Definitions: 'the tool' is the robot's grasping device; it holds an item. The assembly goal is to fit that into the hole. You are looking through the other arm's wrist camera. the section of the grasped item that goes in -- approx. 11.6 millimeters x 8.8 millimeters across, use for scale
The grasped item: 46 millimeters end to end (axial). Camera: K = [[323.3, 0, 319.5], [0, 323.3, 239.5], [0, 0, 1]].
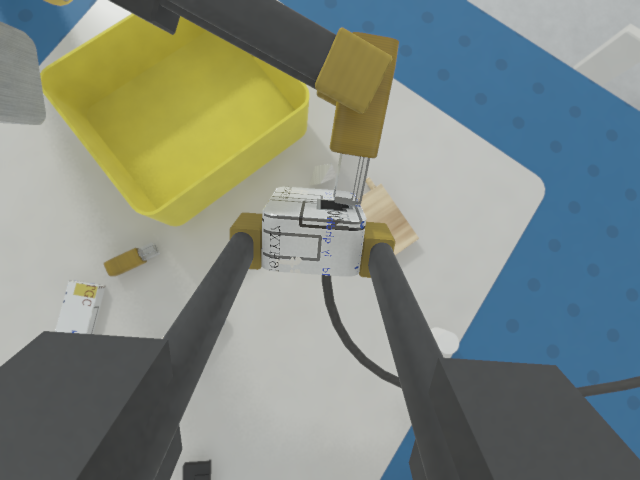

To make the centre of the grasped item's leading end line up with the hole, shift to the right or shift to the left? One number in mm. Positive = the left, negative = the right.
4

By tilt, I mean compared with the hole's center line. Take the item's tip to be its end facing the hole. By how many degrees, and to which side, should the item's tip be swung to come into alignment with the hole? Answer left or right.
4 degrees, right

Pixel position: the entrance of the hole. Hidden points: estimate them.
(331, 204)

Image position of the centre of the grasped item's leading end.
(343, 200)

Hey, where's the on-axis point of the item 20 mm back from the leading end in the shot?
(354, 137)

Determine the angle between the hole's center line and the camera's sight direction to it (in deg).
76

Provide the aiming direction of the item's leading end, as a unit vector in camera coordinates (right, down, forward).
[-0.15, 0.93, 0.32]

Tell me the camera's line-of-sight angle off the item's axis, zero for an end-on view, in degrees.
79

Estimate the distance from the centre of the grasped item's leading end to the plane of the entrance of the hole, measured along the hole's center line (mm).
2

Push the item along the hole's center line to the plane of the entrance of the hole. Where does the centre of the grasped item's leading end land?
(342, 205)
